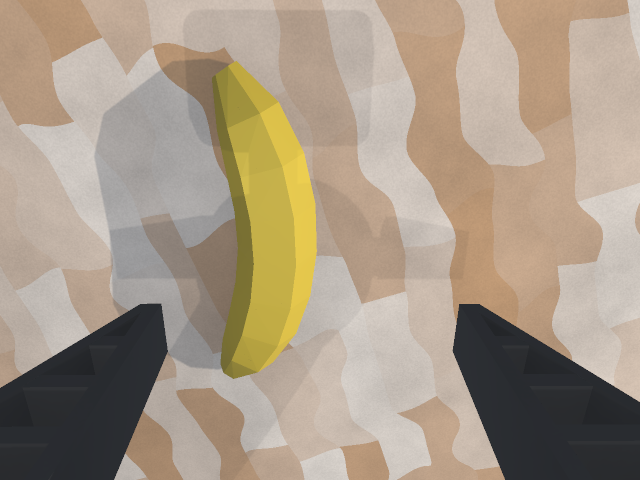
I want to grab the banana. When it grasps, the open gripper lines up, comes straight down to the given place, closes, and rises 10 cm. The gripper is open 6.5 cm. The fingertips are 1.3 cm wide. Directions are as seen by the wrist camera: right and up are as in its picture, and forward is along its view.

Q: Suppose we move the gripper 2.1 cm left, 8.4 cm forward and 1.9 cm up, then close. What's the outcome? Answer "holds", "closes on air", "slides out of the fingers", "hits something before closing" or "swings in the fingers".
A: holds

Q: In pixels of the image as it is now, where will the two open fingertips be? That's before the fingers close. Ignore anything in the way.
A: (180, 240) and (343, 240)

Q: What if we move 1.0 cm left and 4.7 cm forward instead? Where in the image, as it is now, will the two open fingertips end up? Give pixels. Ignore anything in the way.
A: (181, 301) and (384, 301)

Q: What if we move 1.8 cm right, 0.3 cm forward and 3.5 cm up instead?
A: (247, 171) and (529, 173)
